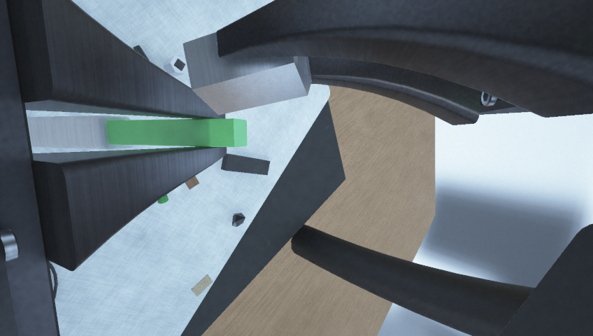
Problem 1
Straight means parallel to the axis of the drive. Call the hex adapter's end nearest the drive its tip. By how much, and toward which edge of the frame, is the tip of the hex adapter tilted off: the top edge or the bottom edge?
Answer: 10° toward the bottom edge

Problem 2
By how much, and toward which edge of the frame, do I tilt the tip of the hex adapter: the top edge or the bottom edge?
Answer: 10° toward the top edge

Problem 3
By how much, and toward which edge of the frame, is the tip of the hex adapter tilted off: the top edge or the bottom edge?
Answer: 10° toward the bottom edge

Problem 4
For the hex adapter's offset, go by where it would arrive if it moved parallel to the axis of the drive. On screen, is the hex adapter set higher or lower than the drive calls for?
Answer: higher

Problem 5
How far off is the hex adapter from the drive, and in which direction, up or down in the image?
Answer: 17 mm up

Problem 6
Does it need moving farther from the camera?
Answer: Yes.

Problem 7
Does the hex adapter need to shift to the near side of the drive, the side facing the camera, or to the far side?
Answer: far

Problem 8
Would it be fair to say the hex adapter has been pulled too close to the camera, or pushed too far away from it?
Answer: pulled
